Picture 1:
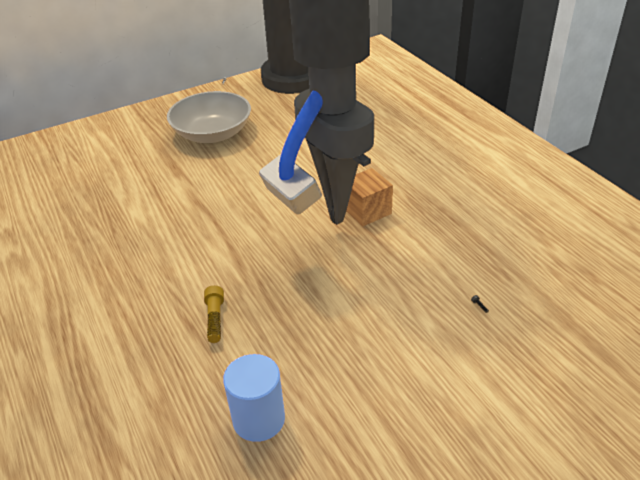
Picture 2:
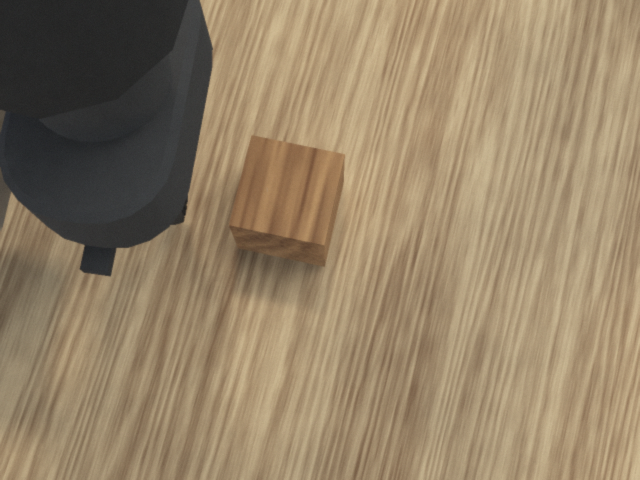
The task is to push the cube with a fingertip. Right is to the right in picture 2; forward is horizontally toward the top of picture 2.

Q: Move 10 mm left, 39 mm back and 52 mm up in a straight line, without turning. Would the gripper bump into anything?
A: No
